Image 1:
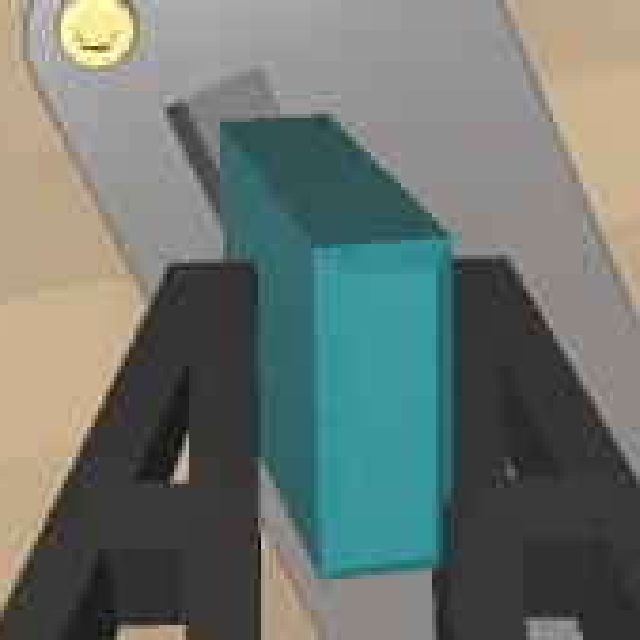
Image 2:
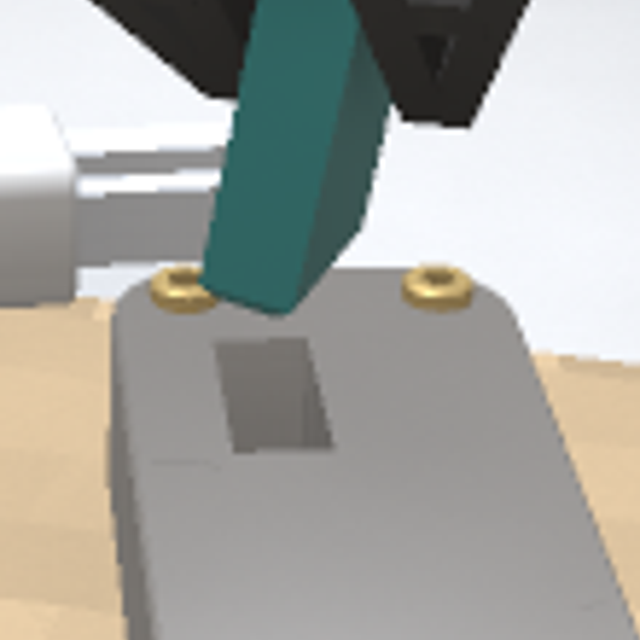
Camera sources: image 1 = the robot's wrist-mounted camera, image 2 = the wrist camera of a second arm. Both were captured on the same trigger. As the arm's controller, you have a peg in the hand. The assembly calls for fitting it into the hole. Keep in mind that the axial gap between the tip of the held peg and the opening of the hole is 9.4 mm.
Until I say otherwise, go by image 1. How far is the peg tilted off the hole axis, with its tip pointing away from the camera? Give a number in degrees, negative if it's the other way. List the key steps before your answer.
Tip at x=273, y=247
20 mm back along its center line: x=345, y=353
If it were straight, that would be at x=289, y=377
The difference has a component of 14.4 px closer to the camera
At about 17.91 px/mm, that's 14.4 / 17.91 = 0.8 mm
Its back end leans asin(0.8 / 20) = 2° that way, so its tip points farther from the camera
Answer: 2
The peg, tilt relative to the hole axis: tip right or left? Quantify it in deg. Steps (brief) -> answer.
Tip at x=273, y=247
20 mm back along its center line: x=345, y=353
If it were straight, that would be at x=289, y=377
The difference has a component of 58.0 px right
At about 19.34 px/mm, that's 58.0 / 19.34 = 3.0 mm
Its back end leans asin(3.0 / 20) = 9° that way, so its tip points left
Answer: left, 9°
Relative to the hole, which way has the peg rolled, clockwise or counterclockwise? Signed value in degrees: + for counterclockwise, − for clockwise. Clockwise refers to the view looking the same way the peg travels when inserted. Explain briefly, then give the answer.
Across its tip, its midline runs from x=239, y=250 to x=307, y=245
Matched to the hole, that would run from x=242, y=263 to x=304, y=232
So it's rolled about 24° clockwise
Answer: -24
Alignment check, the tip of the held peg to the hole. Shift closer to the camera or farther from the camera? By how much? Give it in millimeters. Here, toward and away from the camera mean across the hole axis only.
0.0 mm
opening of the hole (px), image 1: x=266, y=200
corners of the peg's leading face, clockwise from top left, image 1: x=235, y=134, x=305, y=130, x=309, y=356, x=242, y=362
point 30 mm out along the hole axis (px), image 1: x=289, y=382
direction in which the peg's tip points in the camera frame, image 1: [-0.18, -0.27, 0.94]
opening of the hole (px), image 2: x=271, y=393
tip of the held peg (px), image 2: x=279, y=270
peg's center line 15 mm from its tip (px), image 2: x=325, y=66
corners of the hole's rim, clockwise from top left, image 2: x=211, y=339, x=307, y=338, x=335, y=451, x=233, y=452
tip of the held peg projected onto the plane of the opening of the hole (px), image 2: x=272, y=393
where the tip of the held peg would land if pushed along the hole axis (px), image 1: x=267, y=200
